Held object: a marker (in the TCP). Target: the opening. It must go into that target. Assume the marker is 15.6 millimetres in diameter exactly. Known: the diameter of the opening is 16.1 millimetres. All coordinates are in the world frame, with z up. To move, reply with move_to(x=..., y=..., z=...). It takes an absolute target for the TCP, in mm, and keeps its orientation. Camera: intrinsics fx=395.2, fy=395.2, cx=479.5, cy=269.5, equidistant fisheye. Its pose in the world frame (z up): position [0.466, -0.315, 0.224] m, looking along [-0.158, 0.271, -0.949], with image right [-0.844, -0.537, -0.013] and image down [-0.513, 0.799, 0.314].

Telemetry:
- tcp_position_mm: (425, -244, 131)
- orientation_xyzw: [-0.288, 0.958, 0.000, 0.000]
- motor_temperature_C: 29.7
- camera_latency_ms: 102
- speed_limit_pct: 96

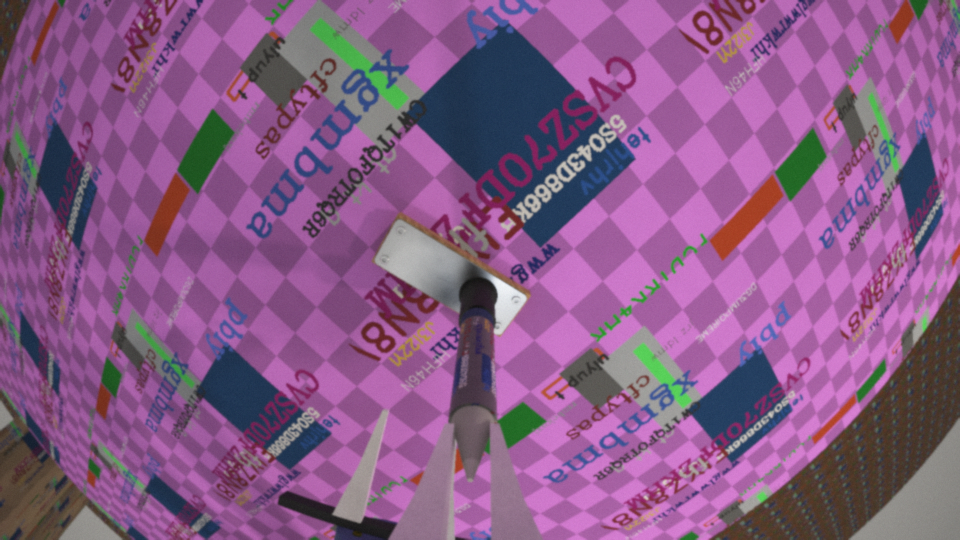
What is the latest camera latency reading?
102 ms
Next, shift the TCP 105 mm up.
move_to(x=425, y=-244, z=236)
